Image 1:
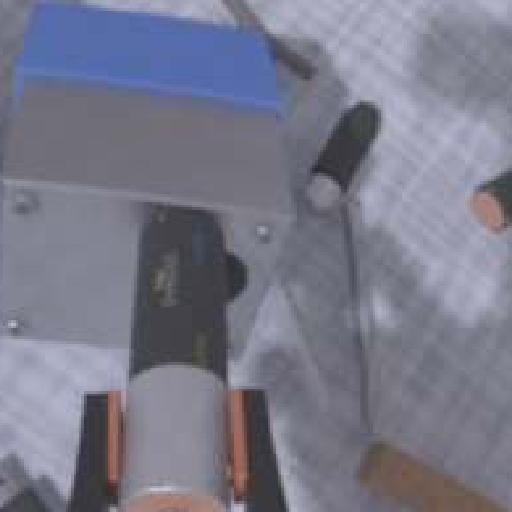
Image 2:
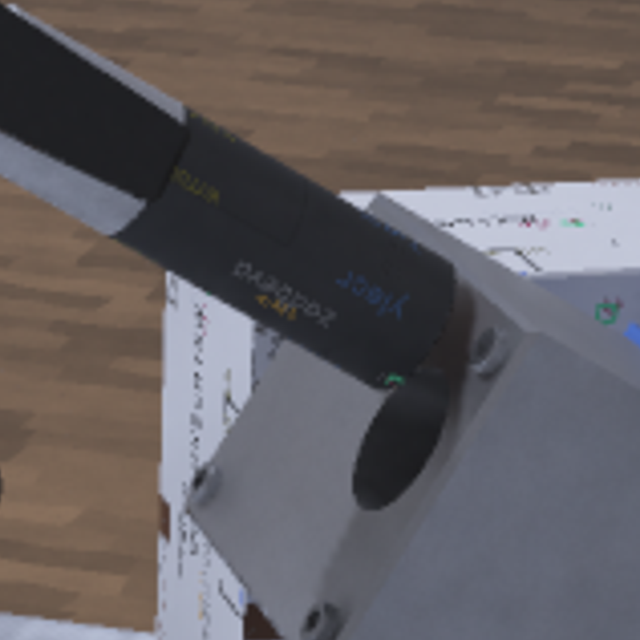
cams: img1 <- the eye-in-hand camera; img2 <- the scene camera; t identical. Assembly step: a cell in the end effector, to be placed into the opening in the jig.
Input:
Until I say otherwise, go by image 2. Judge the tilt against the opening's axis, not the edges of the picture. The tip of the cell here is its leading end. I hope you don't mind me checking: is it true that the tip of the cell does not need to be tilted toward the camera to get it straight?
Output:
Yes
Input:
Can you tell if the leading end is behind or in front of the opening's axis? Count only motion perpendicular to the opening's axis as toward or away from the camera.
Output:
Behind
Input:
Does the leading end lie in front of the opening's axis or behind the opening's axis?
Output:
Behind
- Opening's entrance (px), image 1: (205, 279)
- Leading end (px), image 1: (181, 243)
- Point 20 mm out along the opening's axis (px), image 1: (210, 346)
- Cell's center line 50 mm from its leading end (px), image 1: (176, 441)
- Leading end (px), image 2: (414, 326)
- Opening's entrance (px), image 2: (400, 438)
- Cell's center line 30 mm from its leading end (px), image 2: (214, 210)
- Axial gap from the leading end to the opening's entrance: 2.6 mm
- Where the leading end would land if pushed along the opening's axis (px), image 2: (431, 336)
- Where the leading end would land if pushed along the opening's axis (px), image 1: (181, 235)
